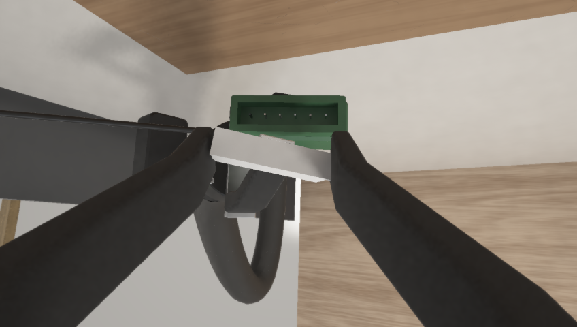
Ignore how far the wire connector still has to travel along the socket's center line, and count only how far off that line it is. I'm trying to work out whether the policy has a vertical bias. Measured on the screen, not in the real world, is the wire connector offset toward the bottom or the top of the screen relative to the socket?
Bottom
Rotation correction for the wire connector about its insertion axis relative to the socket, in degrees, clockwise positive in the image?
-9
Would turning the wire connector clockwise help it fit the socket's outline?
No.
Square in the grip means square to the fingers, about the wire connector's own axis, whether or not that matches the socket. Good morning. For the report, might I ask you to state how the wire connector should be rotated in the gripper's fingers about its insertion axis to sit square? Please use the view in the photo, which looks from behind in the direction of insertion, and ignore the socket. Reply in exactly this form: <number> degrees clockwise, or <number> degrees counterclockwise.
9 degrees counterclockwise
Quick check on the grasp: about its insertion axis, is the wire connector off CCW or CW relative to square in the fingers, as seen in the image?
CW
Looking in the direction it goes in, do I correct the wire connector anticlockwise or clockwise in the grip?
anticlockwise
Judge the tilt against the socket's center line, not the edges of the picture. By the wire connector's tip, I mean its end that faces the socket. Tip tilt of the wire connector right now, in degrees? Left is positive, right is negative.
+17°
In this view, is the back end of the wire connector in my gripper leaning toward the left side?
No
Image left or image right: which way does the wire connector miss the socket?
Image left
